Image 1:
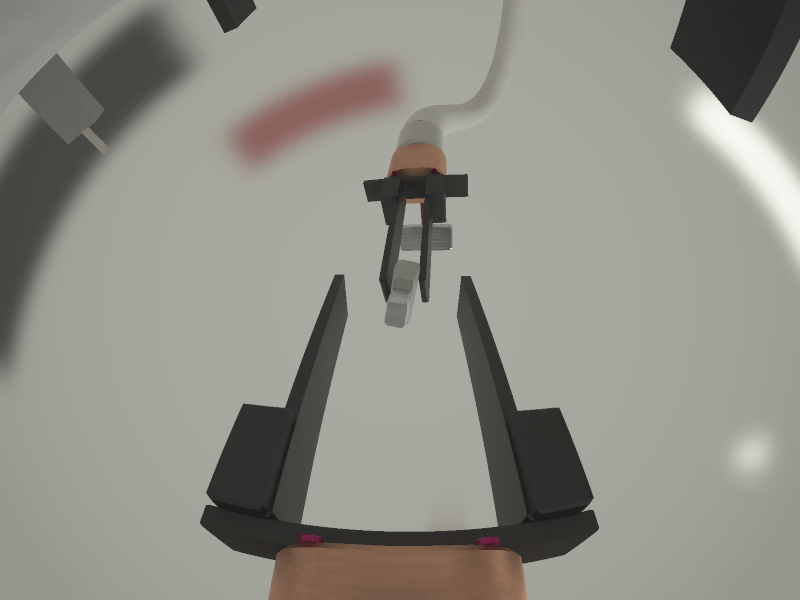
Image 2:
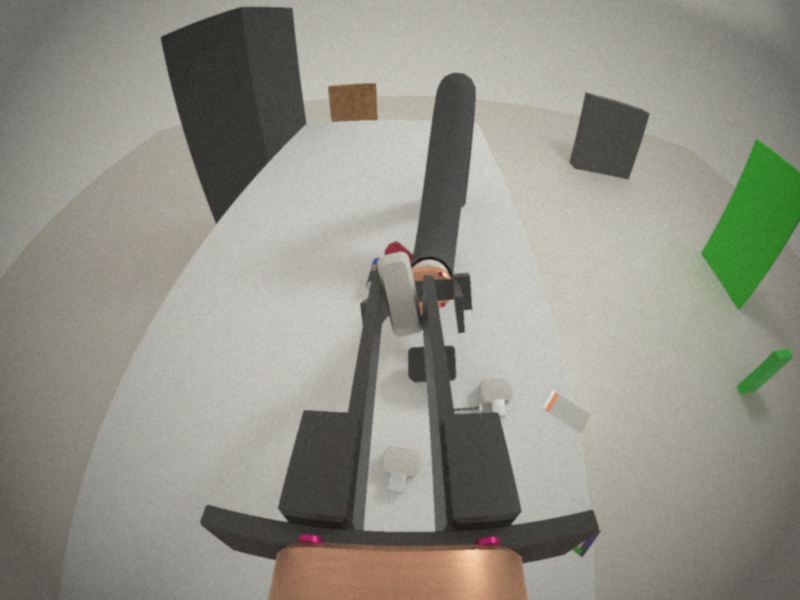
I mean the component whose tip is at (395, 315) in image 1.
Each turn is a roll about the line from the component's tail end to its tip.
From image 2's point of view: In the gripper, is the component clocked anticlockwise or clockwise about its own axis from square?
Anticlockwise
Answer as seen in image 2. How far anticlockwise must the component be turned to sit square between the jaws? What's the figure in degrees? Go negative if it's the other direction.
-13
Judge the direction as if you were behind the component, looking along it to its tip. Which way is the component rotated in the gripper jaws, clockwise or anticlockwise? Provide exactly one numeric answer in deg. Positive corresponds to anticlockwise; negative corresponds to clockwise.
+13
